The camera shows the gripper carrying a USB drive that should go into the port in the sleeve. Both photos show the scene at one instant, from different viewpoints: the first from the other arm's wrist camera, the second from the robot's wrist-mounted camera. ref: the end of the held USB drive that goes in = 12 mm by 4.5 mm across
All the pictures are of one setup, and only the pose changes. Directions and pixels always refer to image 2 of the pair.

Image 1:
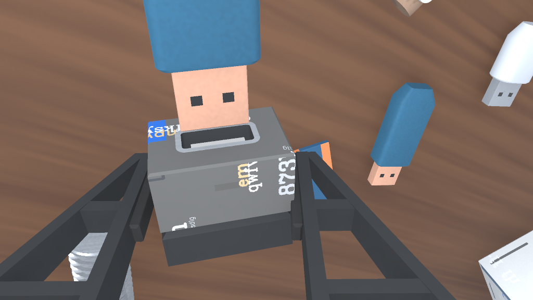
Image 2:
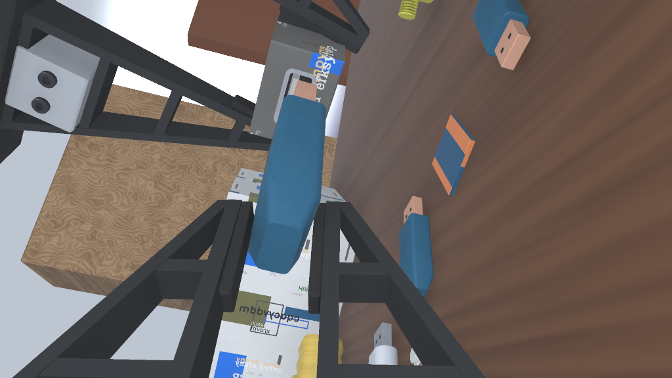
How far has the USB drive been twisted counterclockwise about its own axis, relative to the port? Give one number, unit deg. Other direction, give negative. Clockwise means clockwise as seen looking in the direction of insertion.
0
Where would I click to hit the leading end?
[300, 105]
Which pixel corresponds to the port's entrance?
[294, 99]
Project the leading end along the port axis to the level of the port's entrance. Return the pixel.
[301, 101]
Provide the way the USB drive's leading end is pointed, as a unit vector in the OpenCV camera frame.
[0.02, -0.59, 0.81]

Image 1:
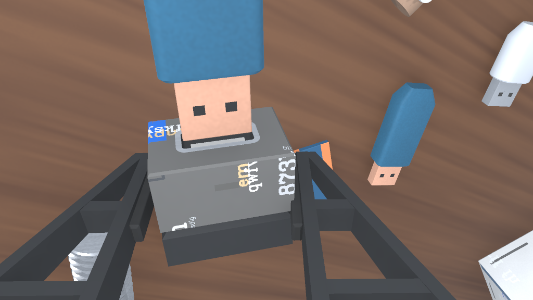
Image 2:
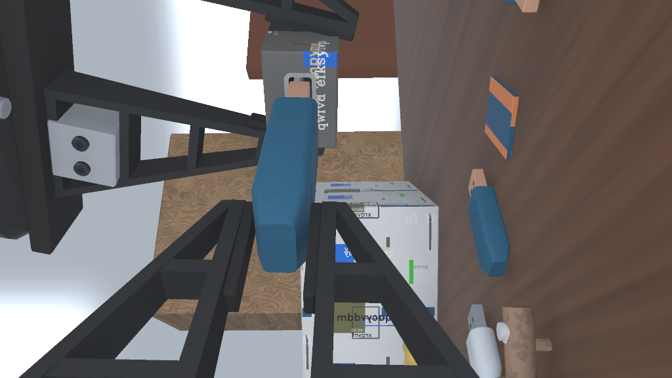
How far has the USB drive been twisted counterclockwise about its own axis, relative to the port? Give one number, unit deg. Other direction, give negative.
0
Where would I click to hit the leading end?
[300, 105]
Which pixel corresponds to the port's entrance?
[300, 103]
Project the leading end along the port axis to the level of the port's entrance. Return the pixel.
[300, 103]
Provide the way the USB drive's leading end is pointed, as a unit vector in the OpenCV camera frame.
[0.02, -0.59, 0.81]

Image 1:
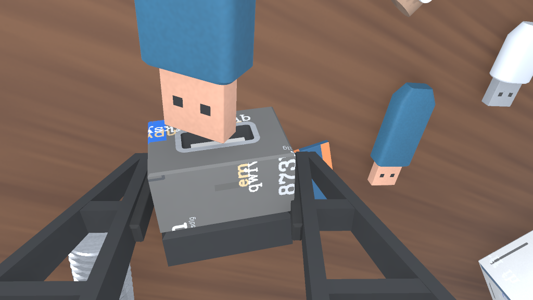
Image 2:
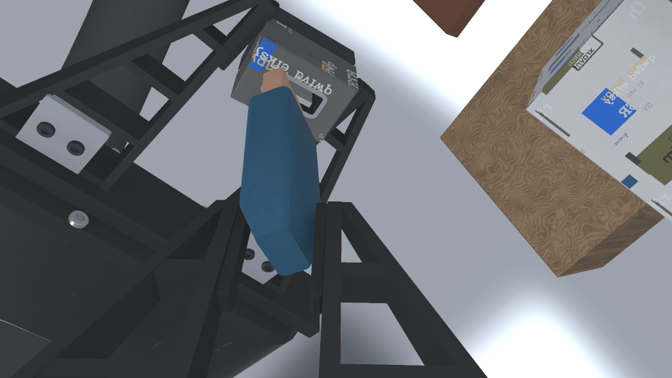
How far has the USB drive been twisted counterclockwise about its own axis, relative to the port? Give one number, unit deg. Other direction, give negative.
-38
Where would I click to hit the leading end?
[283, 92]
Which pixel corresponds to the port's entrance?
[294, 94]
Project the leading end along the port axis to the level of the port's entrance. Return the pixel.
[284, 88]
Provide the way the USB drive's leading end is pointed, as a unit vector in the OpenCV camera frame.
[-0.08, -0.65, 0.75]

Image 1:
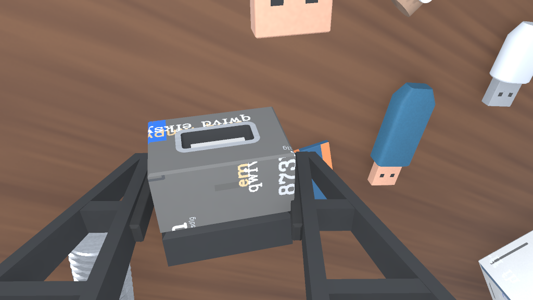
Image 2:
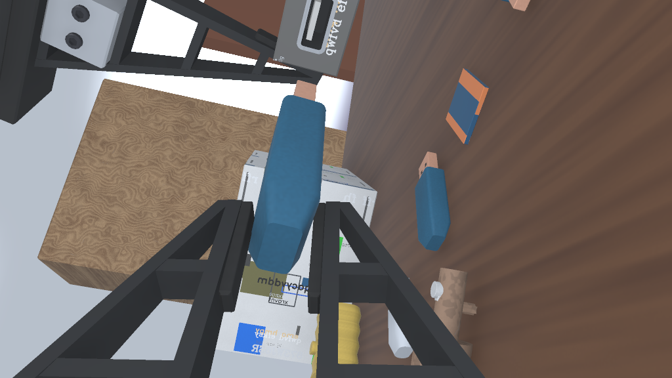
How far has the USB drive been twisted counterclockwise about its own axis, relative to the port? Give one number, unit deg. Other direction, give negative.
-1
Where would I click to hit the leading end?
[300, 105]
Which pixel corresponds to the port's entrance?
[316, 23]
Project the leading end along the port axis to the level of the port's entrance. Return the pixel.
[305, 73]
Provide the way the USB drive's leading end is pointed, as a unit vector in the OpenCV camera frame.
[0.02, -0.59, 0.81]
